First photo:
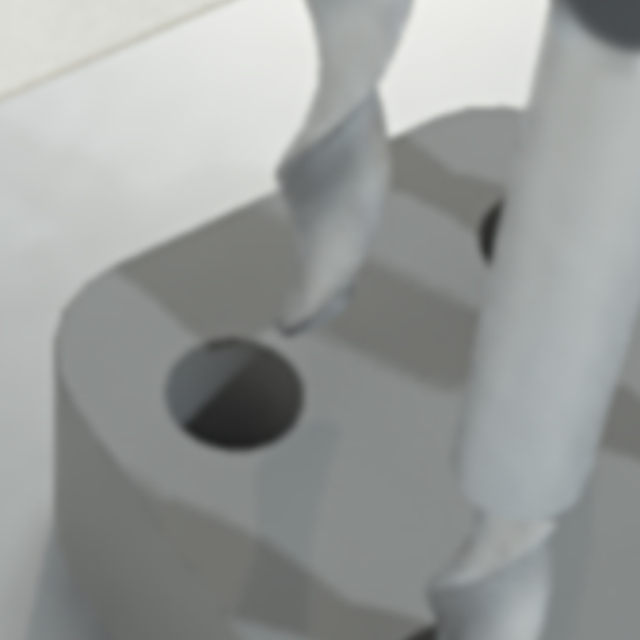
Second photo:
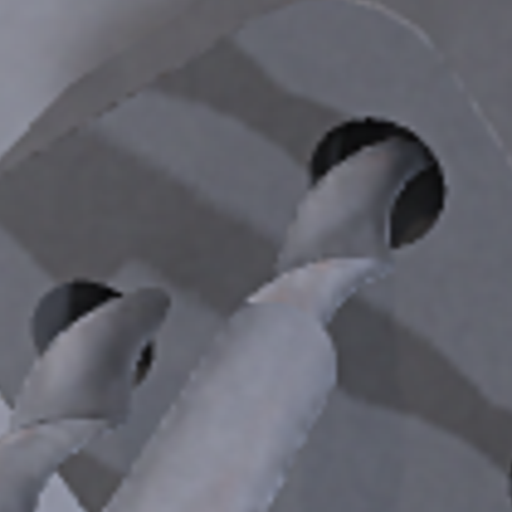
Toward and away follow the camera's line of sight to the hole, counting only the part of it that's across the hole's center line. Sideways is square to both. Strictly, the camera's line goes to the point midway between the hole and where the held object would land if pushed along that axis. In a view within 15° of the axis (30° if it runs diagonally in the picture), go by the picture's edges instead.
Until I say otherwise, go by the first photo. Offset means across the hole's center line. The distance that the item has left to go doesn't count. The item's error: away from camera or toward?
Away from the camera.
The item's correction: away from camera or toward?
Toward the camera.
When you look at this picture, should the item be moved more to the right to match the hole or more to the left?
left
